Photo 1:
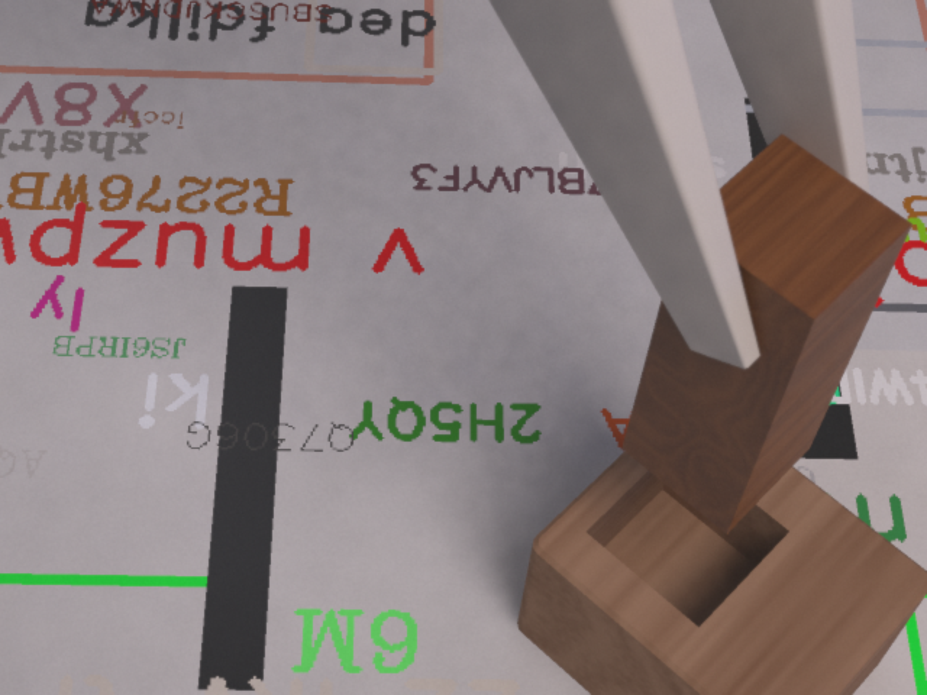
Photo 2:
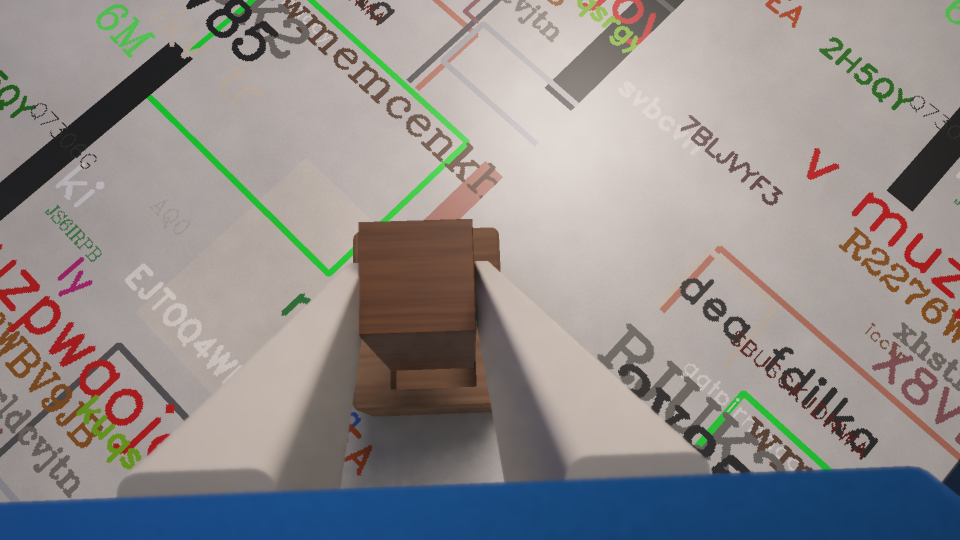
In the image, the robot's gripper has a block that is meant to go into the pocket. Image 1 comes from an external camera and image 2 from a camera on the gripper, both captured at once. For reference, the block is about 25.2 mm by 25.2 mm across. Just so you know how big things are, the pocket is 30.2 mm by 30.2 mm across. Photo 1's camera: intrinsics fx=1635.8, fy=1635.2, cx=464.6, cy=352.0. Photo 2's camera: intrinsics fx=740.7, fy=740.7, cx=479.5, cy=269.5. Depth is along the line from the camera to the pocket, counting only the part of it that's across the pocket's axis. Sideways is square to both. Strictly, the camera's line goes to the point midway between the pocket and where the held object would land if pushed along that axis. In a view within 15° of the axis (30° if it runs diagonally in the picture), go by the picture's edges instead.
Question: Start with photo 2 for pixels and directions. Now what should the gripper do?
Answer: It's lined up and straight, so push it straight in.
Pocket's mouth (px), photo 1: (688, 531)
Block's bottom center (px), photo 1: (715, 449)
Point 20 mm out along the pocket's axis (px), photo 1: (704, 485)
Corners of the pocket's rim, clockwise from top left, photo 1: (585, 531), (677, 442), (789, 531), (699, 627)
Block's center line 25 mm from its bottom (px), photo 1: (741, 379)
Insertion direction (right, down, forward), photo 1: [-0.05, 0.54, 0.84]
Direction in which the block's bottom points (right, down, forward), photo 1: [-0.05, 0.54, 0.84]
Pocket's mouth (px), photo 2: (432, 345)
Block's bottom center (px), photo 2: (431, 328)
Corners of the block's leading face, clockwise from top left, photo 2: (390, 290), (471, 287), (473, 367), (391, 370)
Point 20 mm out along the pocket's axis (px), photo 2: (429, 336)
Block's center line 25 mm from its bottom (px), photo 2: (427, 313)
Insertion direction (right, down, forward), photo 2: [-0.01, 0.24, 0.97]
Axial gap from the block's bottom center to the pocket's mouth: 36.3 mm
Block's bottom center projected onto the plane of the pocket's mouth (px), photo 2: (436, 345)
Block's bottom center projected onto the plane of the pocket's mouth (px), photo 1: (684, 536)
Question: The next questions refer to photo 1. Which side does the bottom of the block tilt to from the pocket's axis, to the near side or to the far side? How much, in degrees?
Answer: 0°
